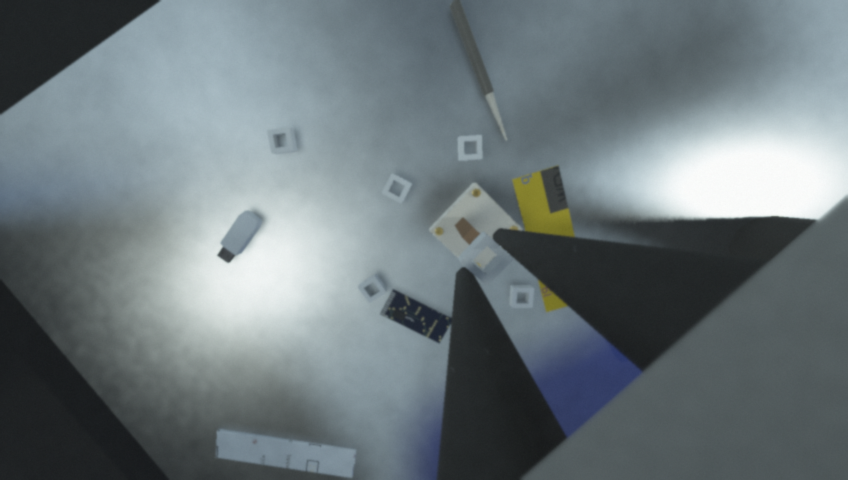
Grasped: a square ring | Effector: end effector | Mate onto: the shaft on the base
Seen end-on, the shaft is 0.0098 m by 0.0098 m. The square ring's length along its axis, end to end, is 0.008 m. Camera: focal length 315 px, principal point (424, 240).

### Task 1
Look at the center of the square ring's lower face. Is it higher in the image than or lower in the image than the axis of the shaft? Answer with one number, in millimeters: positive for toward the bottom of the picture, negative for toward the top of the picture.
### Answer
+2.2
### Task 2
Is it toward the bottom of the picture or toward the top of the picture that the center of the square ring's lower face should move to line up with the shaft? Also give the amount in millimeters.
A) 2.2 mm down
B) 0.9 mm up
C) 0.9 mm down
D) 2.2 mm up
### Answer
D
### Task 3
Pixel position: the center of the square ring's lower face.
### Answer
(483, 255)
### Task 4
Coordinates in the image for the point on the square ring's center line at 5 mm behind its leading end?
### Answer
(485, 258)
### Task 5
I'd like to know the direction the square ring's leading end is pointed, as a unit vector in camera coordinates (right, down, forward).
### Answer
[-0.03, -0.25, 0.97]
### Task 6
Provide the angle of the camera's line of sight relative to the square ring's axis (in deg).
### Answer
21
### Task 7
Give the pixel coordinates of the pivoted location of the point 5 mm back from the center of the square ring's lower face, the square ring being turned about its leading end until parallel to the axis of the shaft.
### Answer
(485, 258)
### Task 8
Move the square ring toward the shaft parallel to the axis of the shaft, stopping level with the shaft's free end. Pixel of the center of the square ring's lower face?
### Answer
(472, 241)
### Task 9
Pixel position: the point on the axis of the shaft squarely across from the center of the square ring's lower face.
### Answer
(484, 251)
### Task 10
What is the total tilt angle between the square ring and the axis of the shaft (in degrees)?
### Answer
4
